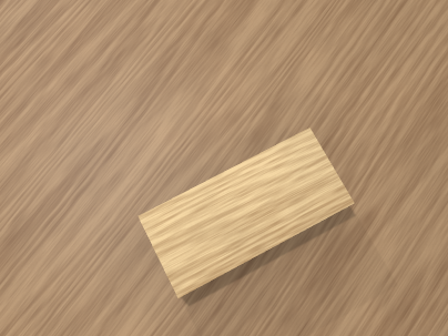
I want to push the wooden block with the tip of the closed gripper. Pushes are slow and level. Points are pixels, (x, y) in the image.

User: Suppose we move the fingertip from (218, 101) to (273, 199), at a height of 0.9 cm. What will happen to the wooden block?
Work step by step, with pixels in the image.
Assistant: In the image, it goes mostly down.
The center of mass is at (243, 211).
The push's line passes right of the center of mass.
Pushing down, right of the center of mass, turns it clockwise.
Answer: It slides, and turns clockwise by about 35° (seen from above).
